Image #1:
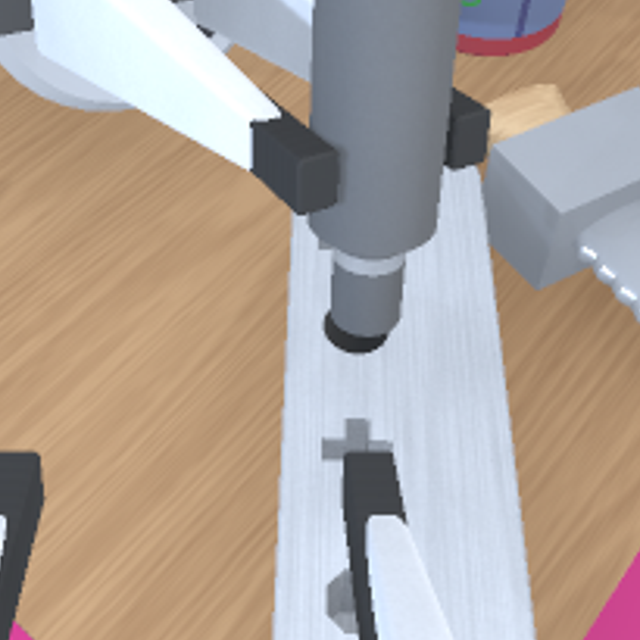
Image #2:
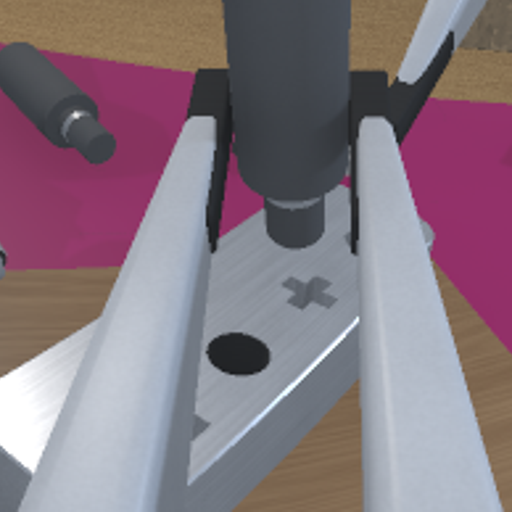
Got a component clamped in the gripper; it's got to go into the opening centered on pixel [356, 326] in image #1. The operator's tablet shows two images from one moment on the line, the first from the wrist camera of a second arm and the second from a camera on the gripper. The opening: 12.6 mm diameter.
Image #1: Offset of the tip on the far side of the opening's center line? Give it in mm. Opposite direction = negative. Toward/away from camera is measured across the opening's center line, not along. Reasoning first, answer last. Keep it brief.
Image #1: tip at (365, 315), opening at (356, 326)
Image #2: tip at (295, 228), opening at (238, 353)
Let g be the gap along the axis, d the offset away from image #1's camera, and s the offset to the right in image #1
s ≈ 1.4 mm
In image #1 it looks 2.0 mm out along the axis: 0.58 g + 0.81 d = 2.0
In image #2 it looks 27.5 mm out along the axis: 0.71 g - 0.56 d + 0.42 s = 27.5
Solving: g = 25.5 mm, d = -15.8 mm
Answer: -15.8
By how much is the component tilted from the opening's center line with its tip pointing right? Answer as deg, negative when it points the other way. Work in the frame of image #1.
2
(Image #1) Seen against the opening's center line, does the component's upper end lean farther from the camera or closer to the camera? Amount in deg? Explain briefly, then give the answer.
If it were straight, the component would be seen about 36° from end-on
It's seen about 52° from end-on
Its upper end leans 52 - 36 = 16° farther from the camera, so its tip points closer to the camera
Answer: 16° farther
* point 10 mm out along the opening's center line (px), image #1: (359, 296)
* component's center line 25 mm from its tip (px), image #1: (373, 190)
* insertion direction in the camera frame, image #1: [0.02, 0.67, 0.74]
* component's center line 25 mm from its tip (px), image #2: (291, 141)
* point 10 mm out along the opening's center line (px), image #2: (242, 319)
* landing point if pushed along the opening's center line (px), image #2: (281, 317)
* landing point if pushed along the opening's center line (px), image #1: (356, 394)
